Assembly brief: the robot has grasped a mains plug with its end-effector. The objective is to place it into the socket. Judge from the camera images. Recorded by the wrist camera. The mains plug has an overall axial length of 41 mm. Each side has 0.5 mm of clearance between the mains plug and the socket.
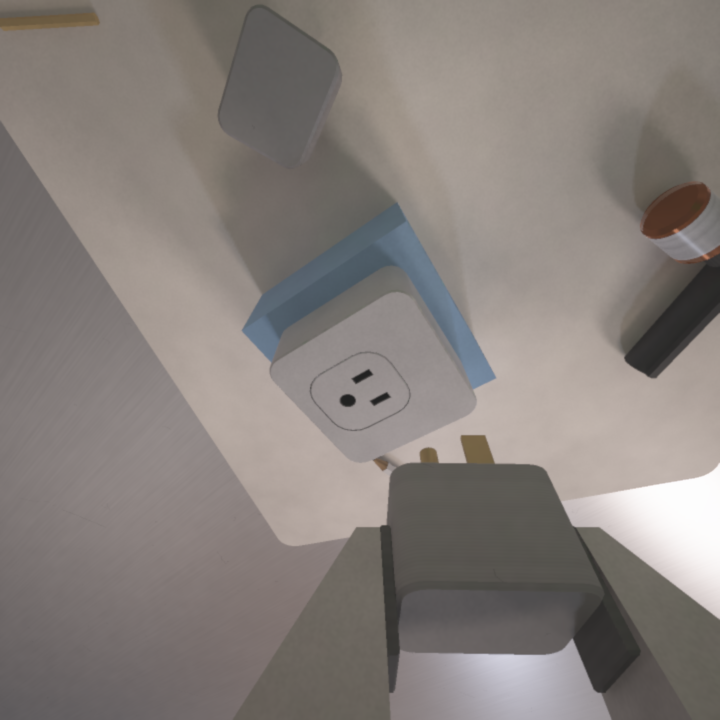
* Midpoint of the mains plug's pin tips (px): [449, 452]
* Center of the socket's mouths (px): [360, 394]
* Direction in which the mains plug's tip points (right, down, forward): [0.02, -0.57, 0.82]
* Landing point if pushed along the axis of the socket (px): [426, 366]
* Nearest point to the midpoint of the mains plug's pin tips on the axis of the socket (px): [360, 483]

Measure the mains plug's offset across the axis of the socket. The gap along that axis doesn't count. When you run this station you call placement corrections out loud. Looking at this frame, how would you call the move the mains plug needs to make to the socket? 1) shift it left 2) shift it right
1

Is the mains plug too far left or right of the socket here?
right

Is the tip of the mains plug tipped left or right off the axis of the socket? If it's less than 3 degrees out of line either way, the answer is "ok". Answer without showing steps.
ok

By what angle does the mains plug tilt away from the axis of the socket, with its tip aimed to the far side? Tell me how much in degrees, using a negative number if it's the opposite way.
-2.7

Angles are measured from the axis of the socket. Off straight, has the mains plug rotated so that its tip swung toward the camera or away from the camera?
Toward the camera

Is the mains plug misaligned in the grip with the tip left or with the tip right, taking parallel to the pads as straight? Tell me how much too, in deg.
Right, 1.0 degrees

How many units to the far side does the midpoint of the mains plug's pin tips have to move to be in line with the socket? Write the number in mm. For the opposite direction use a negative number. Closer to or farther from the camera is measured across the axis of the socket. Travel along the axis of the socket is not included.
+9

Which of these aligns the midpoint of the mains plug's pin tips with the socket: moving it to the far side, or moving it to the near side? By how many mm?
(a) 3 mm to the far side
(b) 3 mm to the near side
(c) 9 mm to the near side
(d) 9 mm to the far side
d

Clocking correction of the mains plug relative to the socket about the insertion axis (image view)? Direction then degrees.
CCW 33.6 deg

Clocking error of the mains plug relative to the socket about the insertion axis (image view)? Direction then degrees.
CW 33.6 deg
